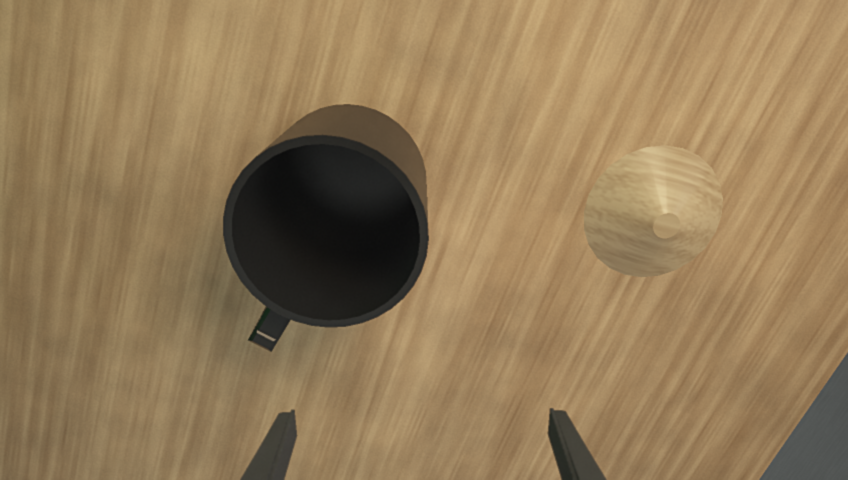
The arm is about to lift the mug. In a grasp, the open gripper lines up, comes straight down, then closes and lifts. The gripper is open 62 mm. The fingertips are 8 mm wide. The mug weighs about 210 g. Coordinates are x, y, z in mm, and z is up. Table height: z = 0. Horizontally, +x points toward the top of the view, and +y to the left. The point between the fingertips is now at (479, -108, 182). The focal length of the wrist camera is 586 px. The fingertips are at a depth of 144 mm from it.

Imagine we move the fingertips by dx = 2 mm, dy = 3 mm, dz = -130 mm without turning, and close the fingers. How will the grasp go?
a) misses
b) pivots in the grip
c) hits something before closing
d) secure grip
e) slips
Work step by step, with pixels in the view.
Open fingertips: (345, 233) and (483, 232)
Their height above the table: 52 mm
Way in: clear.
The fingers overlap it by 30 mm from their tips.
Width at the pads: 4 mm
Once gripped, the pads press on it head-on.
Weight: about 210 g
Center of mass: (335, 211), 41 mm horizontally from the middle of where it's gripped
The pads can hold that.
Answer: d

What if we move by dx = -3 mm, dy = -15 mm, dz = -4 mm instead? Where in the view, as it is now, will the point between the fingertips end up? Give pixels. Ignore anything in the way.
(479, 421)
